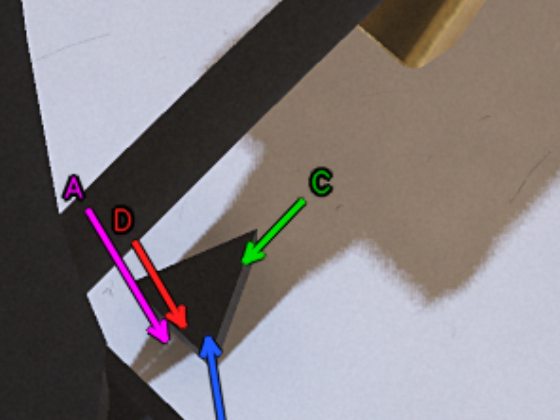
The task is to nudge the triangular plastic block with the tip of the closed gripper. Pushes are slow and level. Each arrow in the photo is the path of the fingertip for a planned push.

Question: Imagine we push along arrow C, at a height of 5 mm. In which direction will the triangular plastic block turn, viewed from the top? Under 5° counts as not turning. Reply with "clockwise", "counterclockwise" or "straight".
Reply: straight
